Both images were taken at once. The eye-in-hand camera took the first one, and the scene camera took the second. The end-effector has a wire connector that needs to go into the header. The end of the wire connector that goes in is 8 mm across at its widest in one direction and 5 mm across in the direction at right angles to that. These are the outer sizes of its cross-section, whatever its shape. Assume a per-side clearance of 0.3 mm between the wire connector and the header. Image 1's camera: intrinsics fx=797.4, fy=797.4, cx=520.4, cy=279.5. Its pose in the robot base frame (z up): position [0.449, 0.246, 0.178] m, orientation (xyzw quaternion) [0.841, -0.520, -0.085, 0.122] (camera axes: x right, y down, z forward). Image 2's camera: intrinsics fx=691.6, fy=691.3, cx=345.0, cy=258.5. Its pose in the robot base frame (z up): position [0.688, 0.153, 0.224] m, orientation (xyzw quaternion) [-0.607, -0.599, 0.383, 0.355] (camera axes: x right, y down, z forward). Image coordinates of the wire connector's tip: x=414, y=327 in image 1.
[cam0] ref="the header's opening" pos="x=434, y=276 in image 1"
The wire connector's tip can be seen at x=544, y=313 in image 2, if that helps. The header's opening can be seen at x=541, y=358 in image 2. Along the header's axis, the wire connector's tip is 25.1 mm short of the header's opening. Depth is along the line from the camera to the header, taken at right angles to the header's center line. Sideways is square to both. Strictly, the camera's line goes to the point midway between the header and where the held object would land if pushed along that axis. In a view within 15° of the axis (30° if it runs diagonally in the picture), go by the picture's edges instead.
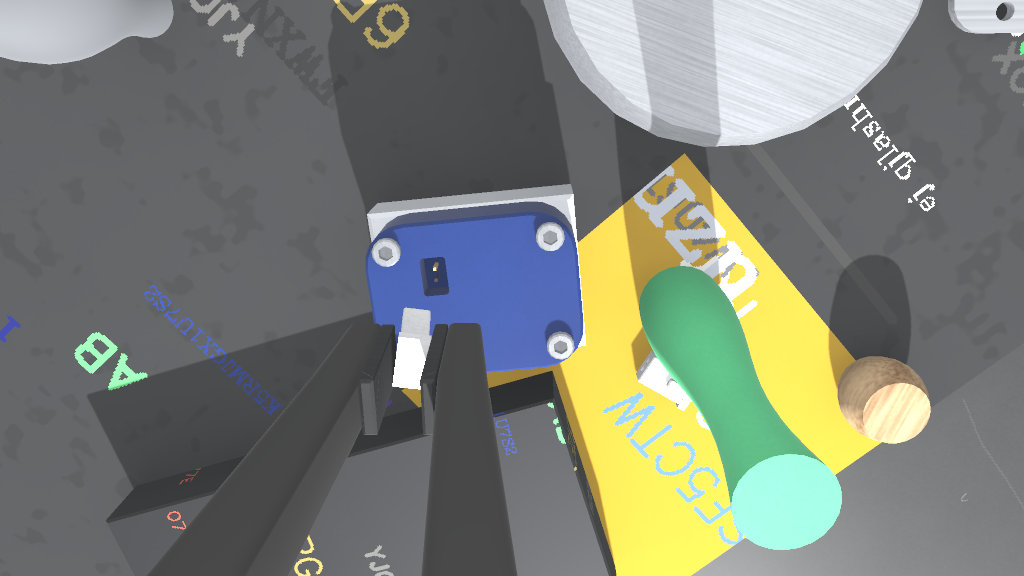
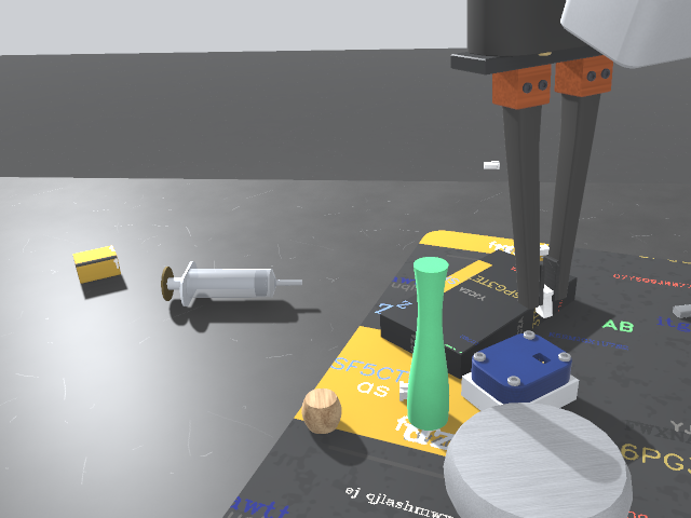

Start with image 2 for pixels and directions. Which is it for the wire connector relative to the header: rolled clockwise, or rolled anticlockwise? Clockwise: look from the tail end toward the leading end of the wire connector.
Clockwise

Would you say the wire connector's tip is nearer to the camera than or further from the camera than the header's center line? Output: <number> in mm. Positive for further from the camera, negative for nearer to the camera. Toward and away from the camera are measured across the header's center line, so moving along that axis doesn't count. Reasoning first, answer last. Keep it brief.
Image 2: leading end at x=544, y=313, header at x=541, y=358
Image 1: leading end at x=414, y=327, header at x=434, y=276
Let g be the gap along the axis, d the offset away from image 2's camera, and s the offset to the right in image 2
s ≈ -1.1 mm
In image 2 it looks 22.0 mm out along the axis: 0.82 g + 0.57 d = 22.0
In image 1 it looks 10.2 mm out along the axis: 0.31 g + 0.89 d - 0.32 s = 10.2
Solving: g = 25.3 mm, d = 2.3 mm
So: 2.3

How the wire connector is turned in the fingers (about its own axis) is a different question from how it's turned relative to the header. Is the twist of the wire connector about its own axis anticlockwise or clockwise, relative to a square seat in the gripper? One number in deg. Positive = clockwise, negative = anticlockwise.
10
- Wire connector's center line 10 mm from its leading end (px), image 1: x=412, y=351
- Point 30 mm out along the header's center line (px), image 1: x=414, y=324
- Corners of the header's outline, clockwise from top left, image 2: x=531, y=356, x=539, y=352, x=551, y=360, x=544, y=364
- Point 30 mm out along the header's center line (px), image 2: x=547, y=308
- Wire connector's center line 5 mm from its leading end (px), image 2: x=543, y=305
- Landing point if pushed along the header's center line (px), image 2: x=539, y=355
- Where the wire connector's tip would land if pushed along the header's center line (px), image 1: x=431, y=287
